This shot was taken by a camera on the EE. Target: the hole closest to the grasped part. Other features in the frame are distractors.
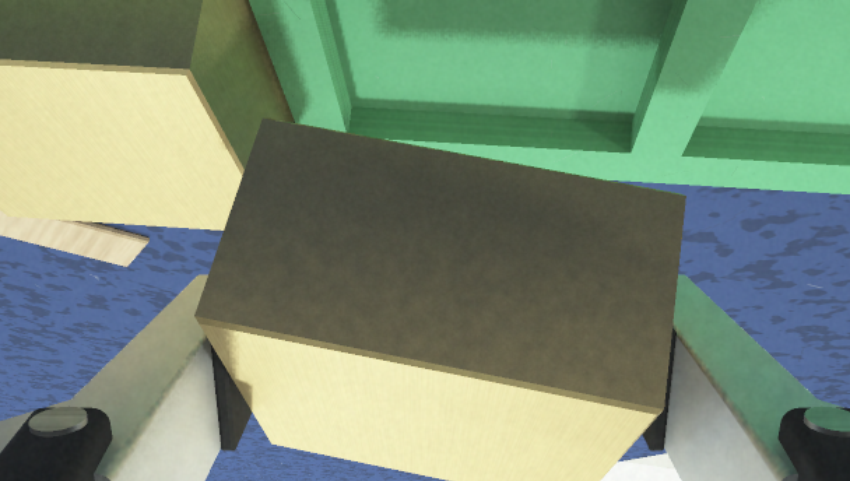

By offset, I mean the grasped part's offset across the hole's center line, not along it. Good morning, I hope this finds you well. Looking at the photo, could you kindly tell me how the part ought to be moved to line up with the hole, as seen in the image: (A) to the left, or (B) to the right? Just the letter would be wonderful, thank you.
B
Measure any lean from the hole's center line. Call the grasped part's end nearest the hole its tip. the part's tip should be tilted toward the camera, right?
yes
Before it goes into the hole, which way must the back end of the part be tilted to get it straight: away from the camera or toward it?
The back end must be tilted 6° away from the camera.
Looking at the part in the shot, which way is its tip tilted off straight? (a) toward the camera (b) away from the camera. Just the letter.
b
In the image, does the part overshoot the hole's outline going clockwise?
Yes.
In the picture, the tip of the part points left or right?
right
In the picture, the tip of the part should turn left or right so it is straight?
left
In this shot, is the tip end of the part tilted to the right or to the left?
It's tilted to the right.
